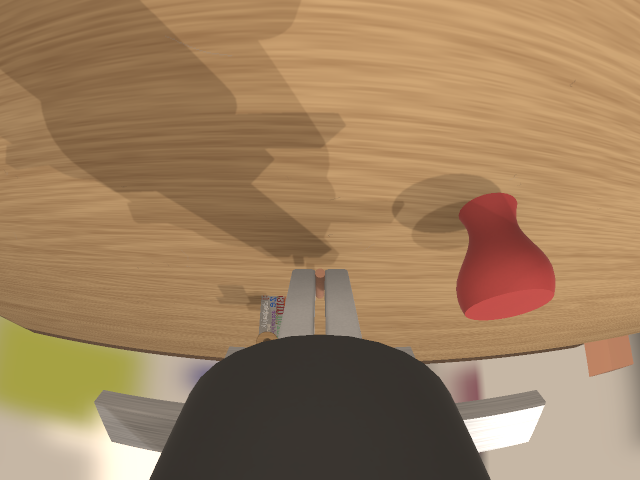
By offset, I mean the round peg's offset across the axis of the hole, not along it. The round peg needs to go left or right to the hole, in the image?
Left

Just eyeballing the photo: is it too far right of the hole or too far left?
It's too far right.

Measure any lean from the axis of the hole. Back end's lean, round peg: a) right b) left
b

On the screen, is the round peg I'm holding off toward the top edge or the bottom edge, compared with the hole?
top

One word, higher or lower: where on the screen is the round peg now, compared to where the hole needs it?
higher

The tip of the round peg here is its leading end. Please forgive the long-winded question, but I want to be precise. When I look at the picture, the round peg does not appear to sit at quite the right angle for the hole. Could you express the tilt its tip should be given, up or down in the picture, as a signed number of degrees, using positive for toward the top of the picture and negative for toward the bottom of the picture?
-3°

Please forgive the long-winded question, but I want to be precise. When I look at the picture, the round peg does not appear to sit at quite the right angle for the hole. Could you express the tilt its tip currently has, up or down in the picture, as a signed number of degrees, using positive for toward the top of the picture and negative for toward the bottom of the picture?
+3°

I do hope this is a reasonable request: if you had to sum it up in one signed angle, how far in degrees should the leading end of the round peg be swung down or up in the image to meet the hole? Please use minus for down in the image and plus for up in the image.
-3°
